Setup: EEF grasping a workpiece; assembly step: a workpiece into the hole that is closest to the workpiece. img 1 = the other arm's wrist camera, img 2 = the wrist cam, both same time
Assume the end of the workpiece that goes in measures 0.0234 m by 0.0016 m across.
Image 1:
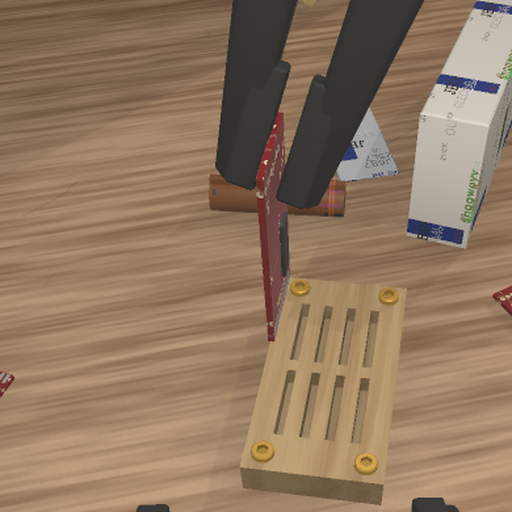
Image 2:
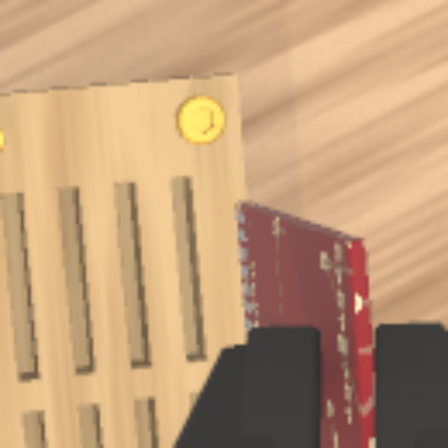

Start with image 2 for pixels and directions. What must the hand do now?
It's lined up and straight, so slide it straight in.
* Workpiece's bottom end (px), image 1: (279, 308)
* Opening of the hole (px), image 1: (284, 400)
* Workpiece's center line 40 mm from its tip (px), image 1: (271, 171)
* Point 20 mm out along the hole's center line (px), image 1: (282, 354)
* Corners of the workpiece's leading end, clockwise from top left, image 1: (284, 276), (290, 277), (274, 342), (268, 341)
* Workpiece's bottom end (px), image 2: (250, 306)
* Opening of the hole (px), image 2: (189, 269)
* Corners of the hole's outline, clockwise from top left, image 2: (171, 178), (191, 176), (206, 359), (187, 362)
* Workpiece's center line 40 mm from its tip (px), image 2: (346, 362)
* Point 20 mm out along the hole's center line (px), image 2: (219, 287)
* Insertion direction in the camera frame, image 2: [-0.29, -0.09, 0.95]
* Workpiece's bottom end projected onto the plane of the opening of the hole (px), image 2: (189, 270)
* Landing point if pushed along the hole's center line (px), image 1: (285, 400)
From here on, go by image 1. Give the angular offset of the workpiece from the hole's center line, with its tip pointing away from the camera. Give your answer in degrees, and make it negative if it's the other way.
0
